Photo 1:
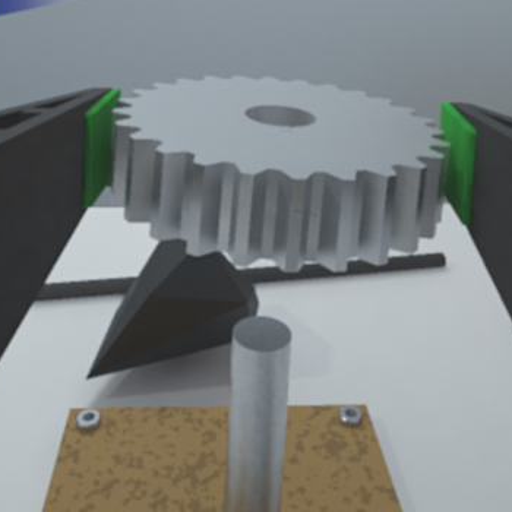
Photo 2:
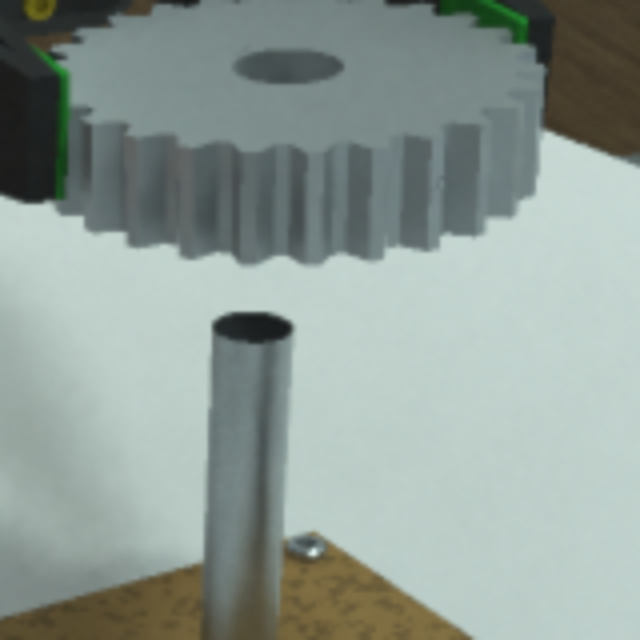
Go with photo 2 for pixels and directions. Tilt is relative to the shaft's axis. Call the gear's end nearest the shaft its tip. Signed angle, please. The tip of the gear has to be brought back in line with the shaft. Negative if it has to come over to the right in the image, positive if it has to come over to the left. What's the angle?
2°

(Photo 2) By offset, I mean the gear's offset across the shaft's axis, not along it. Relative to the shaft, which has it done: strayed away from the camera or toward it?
toward

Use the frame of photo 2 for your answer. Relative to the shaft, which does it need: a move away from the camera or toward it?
away

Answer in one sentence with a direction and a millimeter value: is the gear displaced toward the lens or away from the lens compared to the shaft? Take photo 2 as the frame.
It is displaced 6.8 mm toward the lens.

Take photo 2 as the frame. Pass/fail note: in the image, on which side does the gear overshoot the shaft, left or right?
Right

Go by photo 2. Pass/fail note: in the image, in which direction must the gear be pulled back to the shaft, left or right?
Left

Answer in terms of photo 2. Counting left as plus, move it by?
3.0 mm
